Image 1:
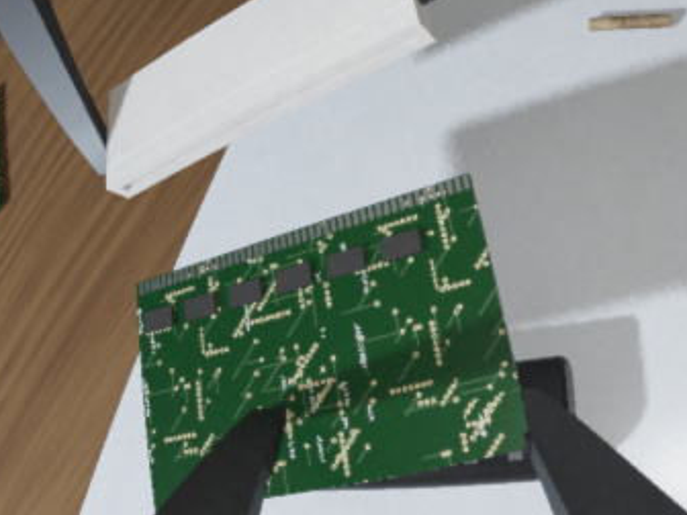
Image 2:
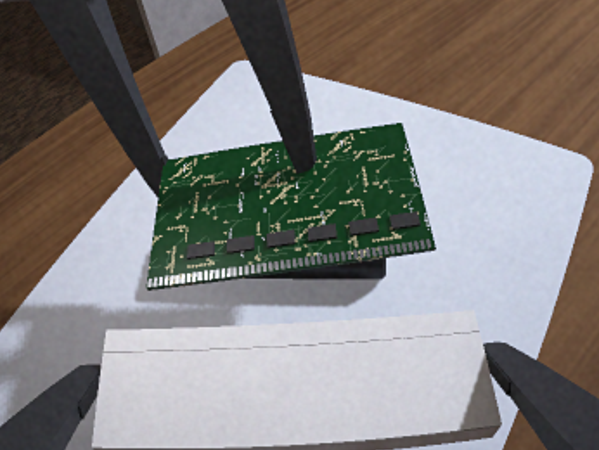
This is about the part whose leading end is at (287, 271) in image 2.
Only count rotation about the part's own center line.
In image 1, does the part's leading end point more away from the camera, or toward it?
Away
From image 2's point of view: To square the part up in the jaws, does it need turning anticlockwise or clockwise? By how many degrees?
20.3 degrees anticlockwise
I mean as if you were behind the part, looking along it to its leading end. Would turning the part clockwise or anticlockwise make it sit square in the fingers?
Clockwise
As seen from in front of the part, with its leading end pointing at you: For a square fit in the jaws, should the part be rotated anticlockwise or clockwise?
Anticlockwise
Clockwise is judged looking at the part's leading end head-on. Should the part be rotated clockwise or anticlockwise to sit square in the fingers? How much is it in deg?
20.3 degrees anticlockwise
